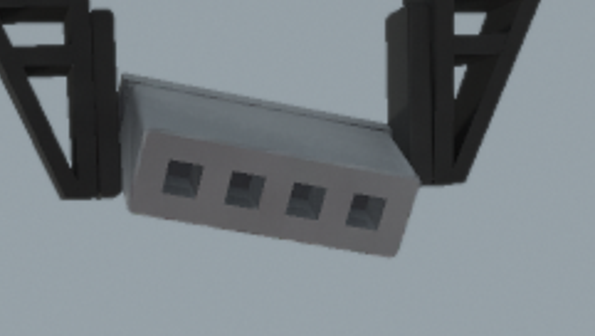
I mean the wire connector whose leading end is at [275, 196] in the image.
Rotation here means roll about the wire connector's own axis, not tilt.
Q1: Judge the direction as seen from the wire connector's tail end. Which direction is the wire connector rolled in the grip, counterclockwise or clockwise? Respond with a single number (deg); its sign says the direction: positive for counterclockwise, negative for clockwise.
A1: +13

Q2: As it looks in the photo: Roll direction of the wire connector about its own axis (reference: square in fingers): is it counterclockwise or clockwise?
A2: Clockwise

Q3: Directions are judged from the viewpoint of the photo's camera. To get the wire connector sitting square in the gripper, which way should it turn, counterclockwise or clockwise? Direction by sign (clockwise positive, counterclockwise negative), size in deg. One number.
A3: -13

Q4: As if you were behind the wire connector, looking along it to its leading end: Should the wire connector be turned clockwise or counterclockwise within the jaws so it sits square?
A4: Clockwise
